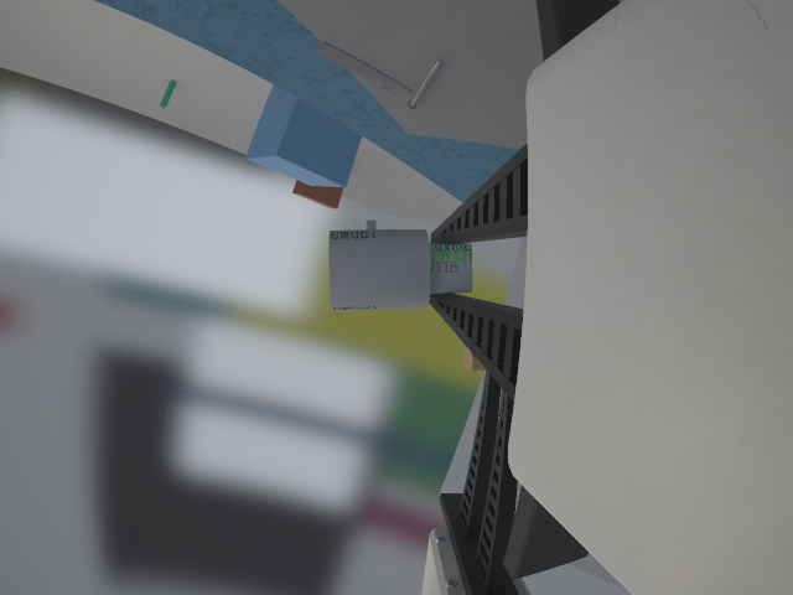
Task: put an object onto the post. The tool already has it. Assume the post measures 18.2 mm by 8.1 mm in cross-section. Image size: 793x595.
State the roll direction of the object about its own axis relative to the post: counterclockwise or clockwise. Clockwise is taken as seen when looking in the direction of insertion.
clockwise

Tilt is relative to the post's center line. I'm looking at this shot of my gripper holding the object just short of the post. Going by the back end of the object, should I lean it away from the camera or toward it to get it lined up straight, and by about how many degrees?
Away from the camera, 5°

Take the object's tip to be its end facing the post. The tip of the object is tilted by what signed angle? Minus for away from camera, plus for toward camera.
-5°

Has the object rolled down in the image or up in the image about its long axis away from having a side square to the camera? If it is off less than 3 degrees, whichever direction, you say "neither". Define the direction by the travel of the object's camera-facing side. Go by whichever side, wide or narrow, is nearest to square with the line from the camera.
neither

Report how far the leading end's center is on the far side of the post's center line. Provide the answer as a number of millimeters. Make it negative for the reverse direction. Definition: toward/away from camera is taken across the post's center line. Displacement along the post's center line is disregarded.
0
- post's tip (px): (467, 358)
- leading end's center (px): (461, 267)
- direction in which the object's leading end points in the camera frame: [0.99, -0.03, 0.10]
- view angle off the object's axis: 74 degrees
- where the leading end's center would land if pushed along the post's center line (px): (464, 267)
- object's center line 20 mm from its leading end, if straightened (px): (408, 268)
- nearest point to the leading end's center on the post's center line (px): (463, 358)
